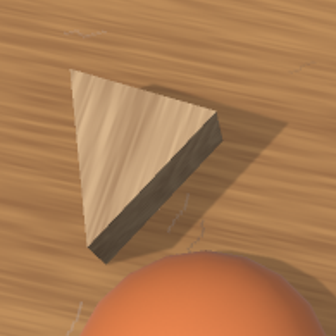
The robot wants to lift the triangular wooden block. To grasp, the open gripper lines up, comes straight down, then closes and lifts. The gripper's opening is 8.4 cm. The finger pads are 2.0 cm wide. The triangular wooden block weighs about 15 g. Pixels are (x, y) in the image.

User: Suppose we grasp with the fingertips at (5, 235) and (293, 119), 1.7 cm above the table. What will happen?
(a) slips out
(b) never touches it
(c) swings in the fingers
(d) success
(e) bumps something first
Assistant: d
